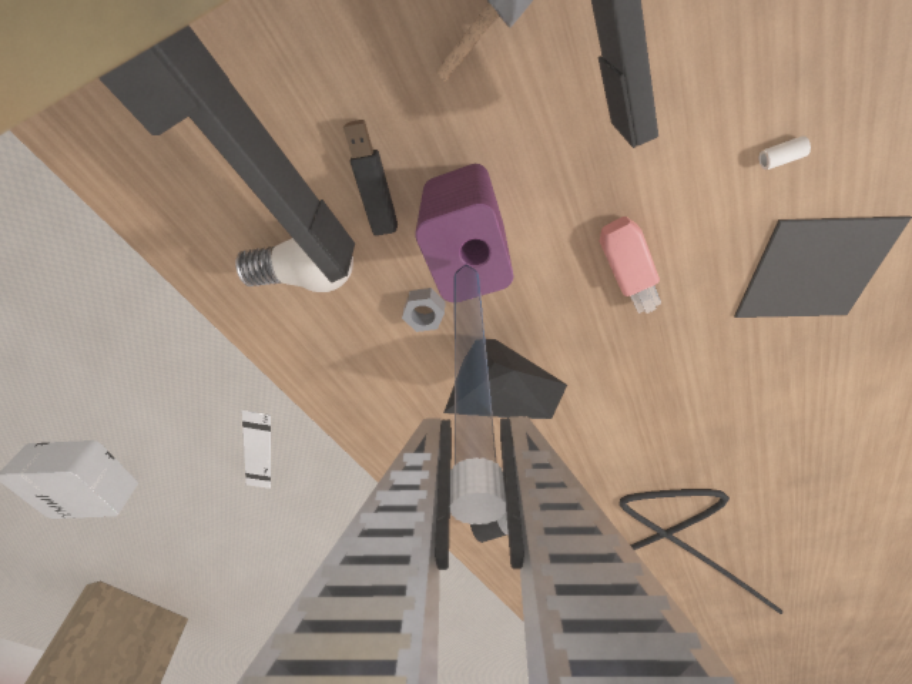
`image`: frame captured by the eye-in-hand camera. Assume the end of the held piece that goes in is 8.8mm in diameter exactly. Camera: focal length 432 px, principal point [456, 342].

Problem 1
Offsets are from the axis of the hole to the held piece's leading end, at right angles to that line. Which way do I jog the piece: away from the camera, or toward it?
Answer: toward
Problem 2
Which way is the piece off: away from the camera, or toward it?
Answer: away
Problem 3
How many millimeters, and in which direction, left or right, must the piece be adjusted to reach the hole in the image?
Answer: 4 mm, right
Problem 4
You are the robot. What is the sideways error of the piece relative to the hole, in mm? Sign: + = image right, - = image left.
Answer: -4 mm
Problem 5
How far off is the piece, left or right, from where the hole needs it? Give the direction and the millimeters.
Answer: 4 mm left
